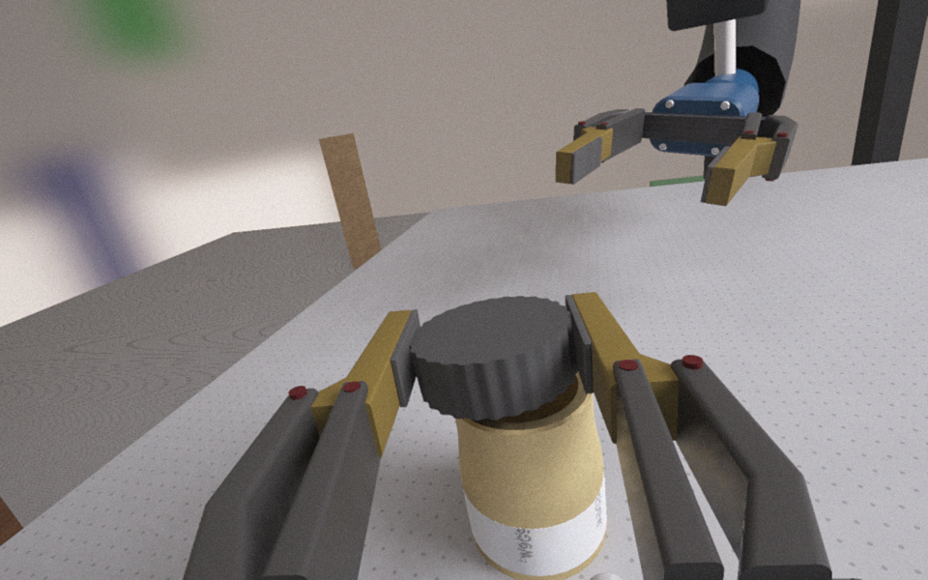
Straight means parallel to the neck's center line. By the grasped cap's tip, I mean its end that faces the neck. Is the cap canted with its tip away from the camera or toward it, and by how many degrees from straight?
Tip toward the camera, 4.8°
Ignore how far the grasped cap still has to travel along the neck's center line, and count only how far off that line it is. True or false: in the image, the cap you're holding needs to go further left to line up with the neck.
False
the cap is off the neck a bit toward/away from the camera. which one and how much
away, 3 mm
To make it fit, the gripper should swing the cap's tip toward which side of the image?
Left
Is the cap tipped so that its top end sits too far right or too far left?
left
